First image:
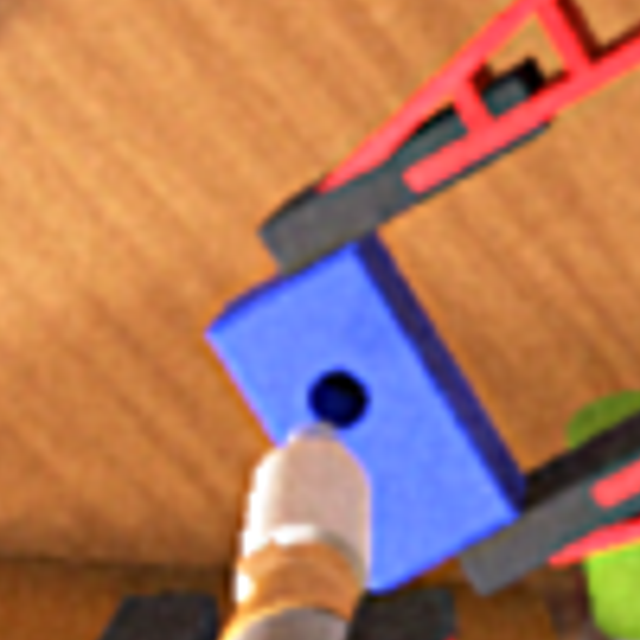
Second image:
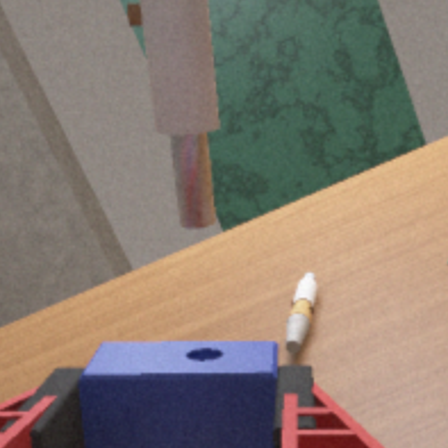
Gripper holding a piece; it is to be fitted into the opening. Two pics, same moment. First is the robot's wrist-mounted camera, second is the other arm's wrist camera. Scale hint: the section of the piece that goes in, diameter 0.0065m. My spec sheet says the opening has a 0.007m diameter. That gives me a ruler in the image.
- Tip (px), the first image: x=316, y=451
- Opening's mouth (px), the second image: x=204, y=354
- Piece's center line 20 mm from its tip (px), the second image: x=185, y=109
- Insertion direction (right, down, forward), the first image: [-0.02, -0.31, 0.95]
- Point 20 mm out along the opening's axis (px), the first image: x=320, y=441
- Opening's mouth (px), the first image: x=339, y=399
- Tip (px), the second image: x=198, y=223
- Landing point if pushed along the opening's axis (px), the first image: x=340, y=398
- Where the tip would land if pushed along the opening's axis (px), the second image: x=205, y=354

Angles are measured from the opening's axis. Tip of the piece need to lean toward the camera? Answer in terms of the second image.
Yes

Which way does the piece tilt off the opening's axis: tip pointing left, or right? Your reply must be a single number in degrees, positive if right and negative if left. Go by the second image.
+3

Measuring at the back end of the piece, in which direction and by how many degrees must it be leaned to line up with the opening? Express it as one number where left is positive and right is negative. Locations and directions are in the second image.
-3°
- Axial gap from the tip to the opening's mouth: 25.2 mm
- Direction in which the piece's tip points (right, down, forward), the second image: [0.05, 0.89, 0.45]
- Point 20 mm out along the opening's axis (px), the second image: x=199, y=251
